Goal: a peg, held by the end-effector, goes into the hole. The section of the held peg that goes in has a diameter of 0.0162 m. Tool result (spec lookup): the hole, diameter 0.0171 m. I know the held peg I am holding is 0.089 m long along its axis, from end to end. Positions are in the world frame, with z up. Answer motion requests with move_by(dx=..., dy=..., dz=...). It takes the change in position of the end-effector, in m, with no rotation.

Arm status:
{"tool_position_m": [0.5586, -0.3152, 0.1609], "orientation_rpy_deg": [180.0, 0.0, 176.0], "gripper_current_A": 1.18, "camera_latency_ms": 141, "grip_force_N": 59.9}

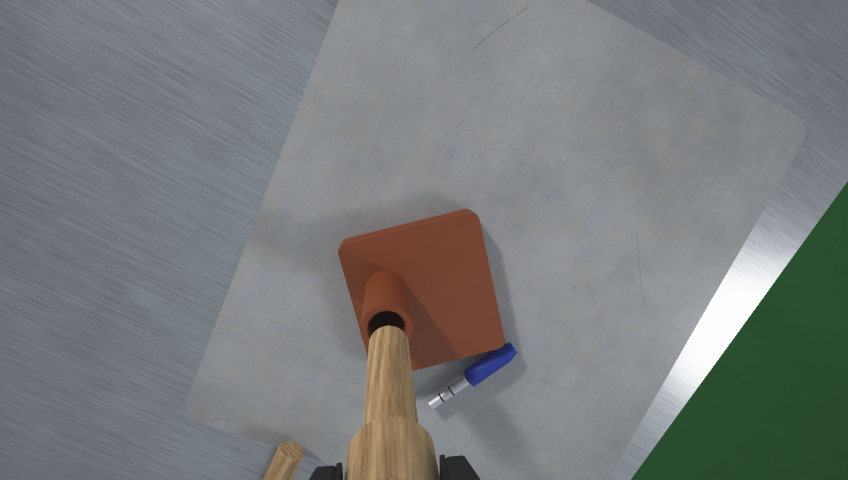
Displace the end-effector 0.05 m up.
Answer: move_by(dx=0.0000, dy=0.0000, dz=0.0500)
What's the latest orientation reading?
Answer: [180.0, 0.0, 176.0]
